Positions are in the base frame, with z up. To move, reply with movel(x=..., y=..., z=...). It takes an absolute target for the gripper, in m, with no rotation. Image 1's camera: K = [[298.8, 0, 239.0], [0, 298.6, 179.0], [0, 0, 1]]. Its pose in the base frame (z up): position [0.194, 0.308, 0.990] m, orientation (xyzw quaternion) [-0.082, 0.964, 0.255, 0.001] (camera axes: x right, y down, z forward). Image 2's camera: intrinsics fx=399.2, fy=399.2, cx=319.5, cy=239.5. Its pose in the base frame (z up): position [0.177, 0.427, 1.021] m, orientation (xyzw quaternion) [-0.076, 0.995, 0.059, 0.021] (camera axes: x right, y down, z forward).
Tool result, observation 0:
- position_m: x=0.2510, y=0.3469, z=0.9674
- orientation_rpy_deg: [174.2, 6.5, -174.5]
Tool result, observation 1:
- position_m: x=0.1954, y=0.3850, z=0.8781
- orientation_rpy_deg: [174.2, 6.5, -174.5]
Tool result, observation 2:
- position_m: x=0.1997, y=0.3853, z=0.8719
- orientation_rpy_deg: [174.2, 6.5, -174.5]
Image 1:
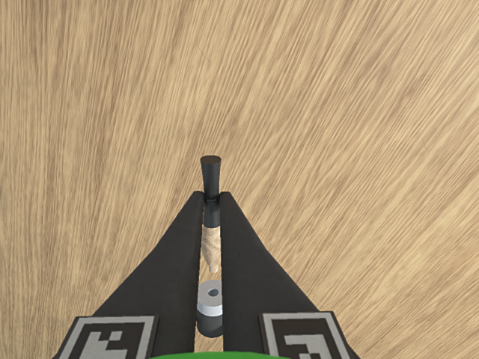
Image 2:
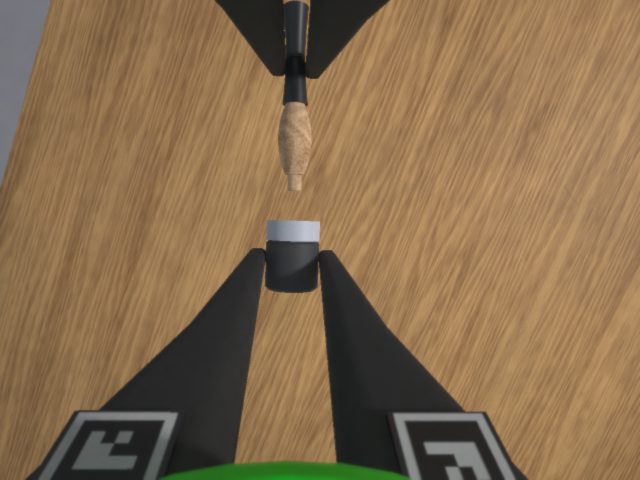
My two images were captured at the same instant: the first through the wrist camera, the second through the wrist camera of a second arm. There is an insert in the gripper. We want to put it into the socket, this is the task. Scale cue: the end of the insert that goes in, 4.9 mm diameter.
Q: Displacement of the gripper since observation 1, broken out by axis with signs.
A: x=0.0043, y=0.0003, z=-0.0062
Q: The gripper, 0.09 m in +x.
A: movel(x=0.2897, y=0.3853, z=0.8719)
